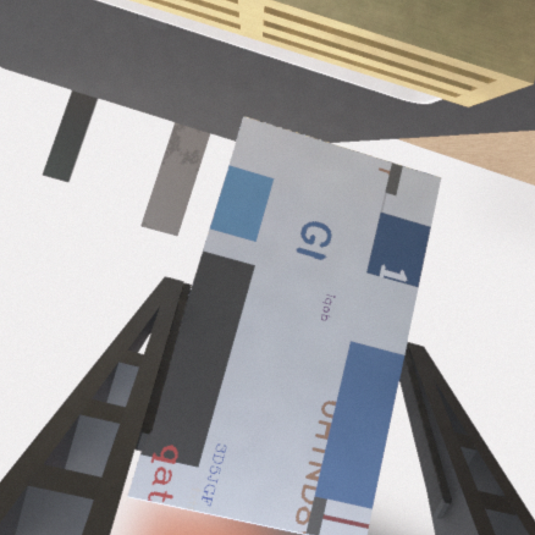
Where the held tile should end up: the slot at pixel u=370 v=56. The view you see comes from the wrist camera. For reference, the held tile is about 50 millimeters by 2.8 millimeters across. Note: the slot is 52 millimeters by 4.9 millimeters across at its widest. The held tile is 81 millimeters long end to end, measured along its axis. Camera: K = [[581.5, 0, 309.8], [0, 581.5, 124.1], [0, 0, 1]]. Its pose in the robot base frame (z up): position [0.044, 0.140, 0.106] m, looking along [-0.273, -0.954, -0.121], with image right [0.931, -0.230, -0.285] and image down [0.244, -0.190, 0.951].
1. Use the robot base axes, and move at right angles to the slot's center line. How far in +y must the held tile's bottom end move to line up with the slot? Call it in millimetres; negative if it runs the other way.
6.1

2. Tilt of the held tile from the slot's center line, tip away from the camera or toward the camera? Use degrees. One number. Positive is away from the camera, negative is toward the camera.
8

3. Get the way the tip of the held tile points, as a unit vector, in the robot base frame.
[-0.06, -0.12, -0.99]

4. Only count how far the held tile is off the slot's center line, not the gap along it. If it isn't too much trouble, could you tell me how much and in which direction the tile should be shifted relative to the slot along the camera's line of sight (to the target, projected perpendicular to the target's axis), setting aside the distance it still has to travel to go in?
6.2 mm toward the camera

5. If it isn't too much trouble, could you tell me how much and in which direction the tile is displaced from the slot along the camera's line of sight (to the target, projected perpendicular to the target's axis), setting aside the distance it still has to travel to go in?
6.2 mm away from the camera

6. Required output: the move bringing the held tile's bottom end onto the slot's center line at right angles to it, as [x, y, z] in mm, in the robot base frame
[1.3, 6.1, 0.0]

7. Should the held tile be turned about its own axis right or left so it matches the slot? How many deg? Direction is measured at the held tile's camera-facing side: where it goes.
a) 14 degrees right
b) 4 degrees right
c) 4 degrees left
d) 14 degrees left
c

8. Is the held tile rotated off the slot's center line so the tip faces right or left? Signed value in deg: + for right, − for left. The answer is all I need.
-2
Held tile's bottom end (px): [343, 148]
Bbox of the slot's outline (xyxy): [263, 19, 478, 91]
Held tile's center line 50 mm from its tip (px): [288, 365]
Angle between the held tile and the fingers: 58 degrees
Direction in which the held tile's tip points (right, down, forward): [0.26, -0.93, 0.25]
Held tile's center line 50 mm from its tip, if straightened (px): [283, 357]
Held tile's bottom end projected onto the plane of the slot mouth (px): [368, 63]
